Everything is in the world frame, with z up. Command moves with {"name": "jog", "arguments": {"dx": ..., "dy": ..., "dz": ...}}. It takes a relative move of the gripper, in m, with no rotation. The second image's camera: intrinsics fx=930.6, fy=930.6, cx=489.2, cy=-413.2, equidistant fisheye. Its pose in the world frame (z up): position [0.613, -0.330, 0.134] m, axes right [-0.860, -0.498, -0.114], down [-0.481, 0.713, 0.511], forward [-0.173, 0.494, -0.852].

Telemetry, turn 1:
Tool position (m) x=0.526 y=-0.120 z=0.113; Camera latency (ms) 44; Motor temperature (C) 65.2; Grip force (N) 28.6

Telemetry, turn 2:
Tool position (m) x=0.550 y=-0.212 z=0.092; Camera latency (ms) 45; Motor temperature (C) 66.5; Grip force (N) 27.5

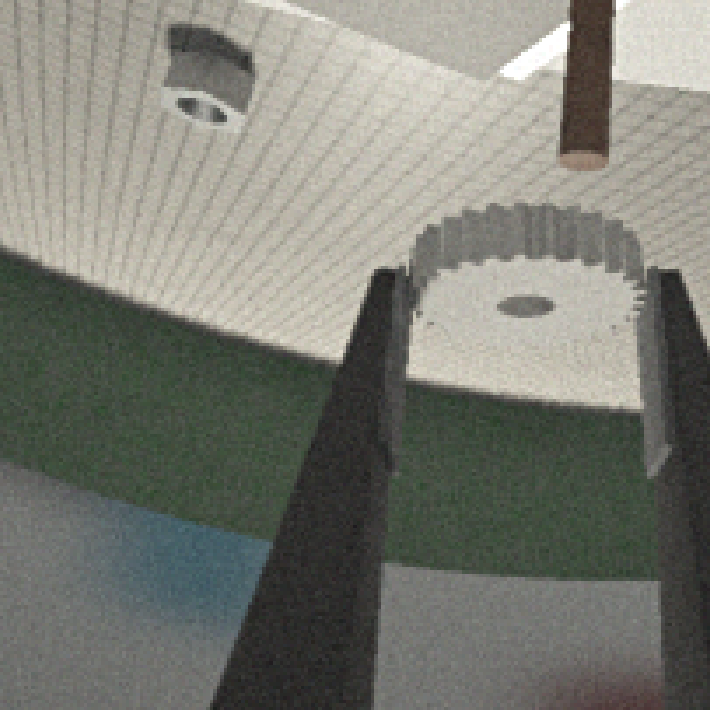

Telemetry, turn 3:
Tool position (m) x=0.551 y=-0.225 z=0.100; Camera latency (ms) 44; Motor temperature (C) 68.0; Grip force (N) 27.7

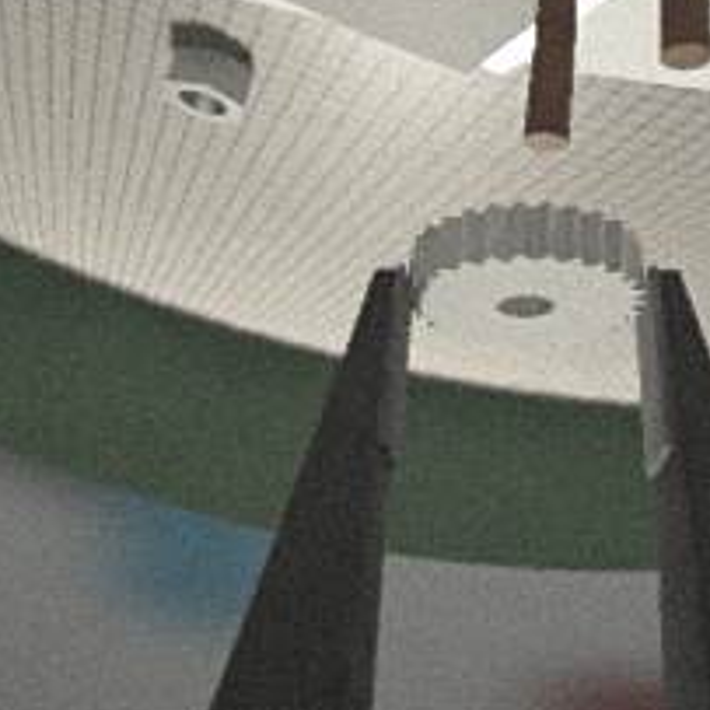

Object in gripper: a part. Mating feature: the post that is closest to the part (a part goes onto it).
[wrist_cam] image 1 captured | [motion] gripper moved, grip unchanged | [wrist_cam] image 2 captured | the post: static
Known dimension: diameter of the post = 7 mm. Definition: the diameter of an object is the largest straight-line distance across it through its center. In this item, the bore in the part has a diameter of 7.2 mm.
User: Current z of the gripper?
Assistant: 0.100

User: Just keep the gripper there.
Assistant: {"name": "jog", "arguments": {"dx": 0.000, "dy": 0.000, "dz": 0.000}}

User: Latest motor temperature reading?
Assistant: 68.0 C
